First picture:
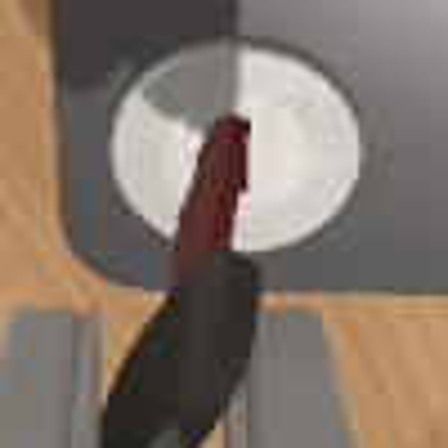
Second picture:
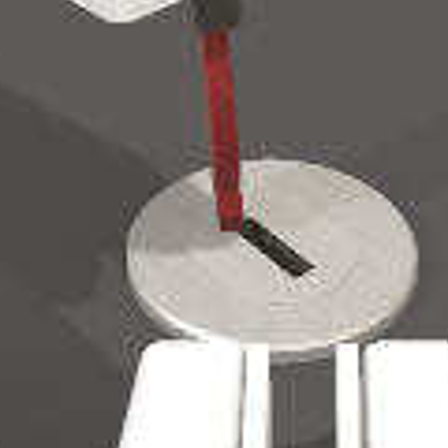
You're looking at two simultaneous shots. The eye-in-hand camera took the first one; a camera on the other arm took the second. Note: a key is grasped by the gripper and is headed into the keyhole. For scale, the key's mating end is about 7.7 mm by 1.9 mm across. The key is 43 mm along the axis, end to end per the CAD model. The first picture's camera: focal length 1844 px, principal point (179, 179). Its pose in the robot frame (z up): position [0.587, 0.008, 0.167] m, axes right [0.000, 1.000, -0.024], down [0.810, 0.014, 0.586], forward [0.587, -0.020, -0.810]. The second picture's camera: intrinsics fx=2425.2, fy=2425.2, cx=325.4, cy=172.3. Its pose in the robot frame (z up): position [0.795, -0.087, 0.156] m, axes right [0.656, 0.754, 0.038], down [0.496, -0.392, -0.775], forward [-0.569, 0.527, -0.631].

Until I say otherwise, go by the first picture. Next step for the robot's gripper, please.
Swing the key's tail end 6 degrees to the right, pivoting on its tip. Roll it 32 degrees anticlockwise, as seen from its tail end. Move the key 1.3 mm to the right and 3.7 mm away from the viewer. Then push it straight in.
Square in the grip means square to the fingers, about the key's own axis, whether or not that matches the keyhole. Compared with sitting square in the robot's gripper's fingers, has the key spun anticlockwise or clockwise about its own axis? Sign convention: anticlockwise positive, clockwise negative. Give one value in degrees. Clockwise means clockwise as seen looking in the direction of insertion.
-32
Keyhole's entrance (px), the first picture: (236, 155)
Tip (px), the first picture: (222, 128)
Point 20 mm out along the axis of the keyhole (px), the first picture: (236, 295)
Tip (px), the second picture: (230, 220)
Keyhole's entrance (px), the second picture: (272, 247)
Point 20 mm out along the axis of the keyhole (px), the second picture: (278, 45)
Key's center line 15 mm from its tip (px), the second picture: (217, 79)
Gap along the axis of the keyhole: 1.0 mm
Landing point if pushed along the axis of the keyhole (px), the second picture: (230, 230)
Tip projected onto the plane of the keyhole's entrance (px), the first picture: (222, 122)
